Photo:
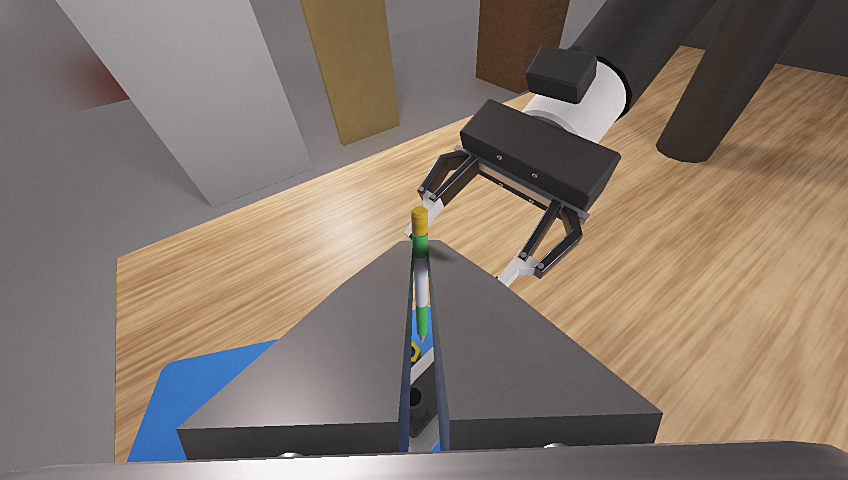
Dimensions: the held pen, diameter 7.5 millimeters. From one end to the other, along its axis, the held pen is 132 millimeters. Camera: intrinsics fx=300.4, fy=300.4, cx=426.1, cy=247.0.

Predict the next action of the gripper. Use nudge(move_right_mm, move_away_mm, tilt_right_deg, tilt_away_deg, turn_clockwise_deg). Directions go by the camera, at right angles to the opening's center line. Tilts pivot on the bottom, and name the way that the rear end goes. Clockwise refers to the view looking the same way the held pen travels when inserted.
nudge(-15.2, -28.5, -3, 1, 0)

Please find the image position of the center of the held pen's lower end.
[422, 342]

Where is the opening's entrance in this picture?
[412, 396]

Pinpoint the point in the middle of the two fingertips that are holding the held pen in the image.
[420, 254]

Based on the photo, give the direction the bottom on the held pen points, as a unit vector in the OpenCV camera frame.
[0.00, 0.66, 0.75]

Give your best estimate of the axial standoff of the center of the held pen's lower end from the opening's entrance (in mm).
24.8

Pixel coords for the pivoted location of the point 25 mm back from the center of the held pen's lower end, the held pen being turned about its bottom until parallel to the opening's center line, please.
[419, 326]

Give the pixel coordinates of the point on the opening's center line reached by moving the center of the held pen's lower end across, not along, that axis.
[409, 385]
